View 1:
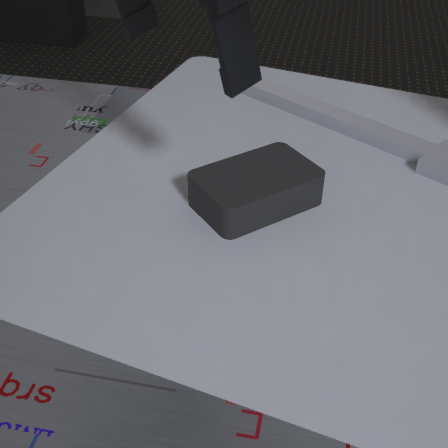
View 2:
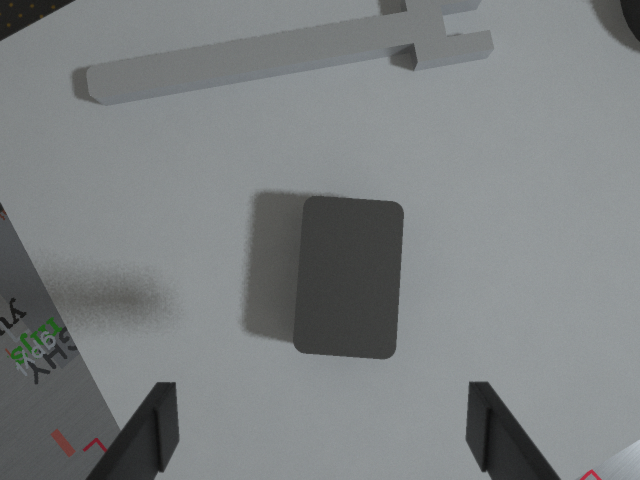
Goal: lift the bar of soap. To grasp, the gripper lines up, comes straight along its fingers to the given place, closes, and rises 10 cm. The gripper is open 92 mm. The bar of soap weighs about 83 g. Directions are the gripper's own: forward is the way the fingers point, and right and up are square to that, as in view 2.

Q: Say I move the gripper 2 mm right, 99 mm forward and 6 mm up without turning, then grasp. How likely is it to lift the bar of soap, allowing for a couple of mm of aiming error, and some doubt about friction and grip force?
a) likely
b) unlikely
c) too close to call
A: a

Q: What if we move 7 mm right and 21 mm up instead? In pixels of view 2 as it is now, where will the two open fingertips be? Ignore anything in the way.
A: (195, 351) and (491, 350)

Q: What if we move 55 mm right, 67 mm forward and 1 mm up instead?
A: (341, 328) and (539, 327)
